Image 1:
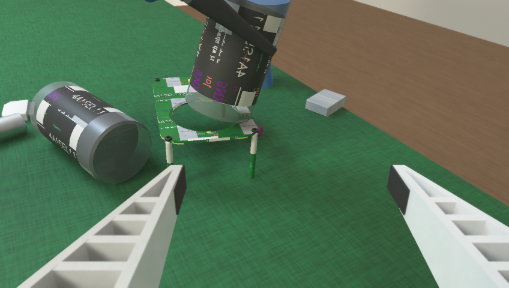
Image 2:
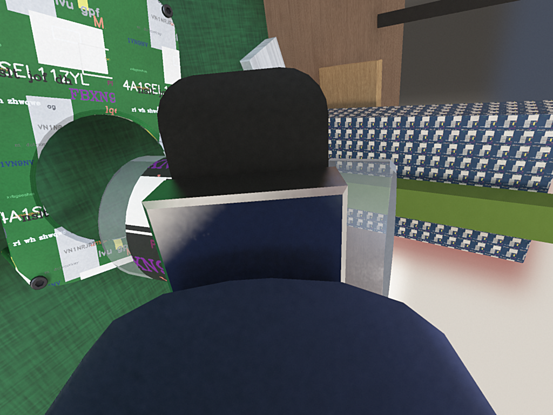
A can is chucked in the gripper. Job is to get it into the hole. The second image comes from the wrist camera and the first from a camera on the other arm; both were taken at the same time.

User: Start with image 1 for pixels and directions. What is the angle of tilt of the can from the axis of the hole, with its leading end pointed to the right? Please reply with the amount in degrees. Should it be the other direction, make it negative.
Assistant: -15
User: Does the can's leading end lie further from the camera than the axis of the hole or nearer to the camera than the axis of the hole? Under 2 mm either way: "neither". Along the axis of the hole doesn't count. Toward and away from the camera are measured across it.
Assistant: nearer
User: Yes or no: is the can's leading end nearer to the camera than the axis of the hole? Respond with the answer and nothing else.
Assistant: yes
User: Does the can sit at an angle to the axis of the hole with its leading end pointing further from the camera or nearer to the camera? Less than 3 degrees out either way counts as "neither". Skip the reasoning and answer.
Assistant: nearer
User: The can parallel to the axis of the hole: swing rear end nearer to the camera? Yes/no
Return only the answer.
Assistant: yes
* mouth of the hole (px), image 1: [205, 113]
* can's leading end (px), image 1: [218, 108]
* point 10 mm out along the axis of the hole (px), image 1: [205, 103]
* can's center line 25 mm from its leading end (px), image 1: [226, 80]
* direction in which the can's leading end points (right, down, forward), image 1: [-0.32, 0.85, 0.41]
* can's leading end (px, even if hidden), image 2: [150, 215]
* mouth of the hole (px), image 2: [116, 180]
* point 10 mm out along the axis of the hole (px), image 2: [127, 182]
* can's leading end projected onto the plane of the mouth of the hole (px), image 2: [136, 210]
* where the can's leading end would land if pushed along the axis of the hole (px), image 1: [218, 121]
